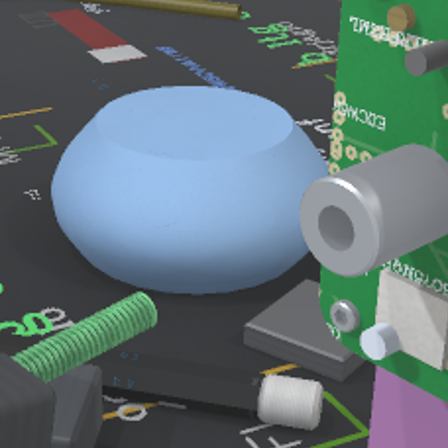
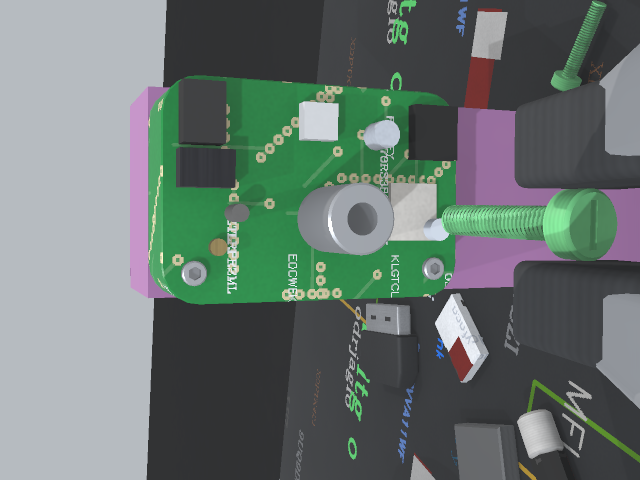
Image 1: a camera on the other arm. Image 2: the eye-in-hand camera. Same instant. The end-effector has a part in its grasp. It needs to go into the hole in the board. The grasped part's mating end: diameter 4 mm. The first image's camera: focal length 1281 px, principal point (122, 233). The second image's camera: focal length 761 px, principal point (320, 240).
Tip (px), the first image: (146, 308)
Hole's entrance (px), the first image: (336, 228)
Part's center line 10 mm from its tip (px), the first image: (68, 349)
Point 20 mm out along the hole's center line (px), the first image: (209, 283)
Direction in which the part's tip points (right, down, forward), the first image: [0.78, -0.37, 0.50]
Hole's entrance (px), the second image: (362, 218)
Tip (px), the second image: (452, 219)
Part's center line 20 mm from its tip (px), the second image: (565, 224)
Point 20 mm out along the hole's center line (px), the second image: (420, 218)
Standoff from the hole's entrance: 0.029 m
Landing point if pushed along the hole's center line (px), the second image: (362, 220)
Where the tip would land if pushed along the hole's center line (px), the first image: (334, 227)
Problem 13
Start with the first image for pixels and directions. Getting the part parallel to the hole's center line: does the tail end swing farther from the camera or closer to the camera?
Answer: Closer
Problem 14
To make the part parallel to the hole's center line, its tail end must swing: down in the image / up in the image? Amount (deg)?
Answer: Up, 4°
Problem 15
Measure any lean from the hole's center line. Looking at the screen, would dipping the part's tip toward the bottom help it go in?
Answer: Yes
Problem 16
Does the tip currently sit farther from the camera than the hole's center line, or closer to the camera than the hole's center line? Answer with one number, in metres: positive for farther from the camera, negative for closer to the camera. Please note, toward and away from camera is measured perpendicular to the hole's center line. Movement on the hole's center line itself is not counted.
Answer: 0.000
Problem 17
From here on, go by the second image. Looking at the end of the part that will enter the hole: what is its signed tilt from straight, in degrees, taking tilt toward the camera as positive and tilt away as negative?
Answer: 6°
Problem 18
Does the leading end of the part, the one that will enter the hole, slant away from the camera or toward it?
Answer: toward
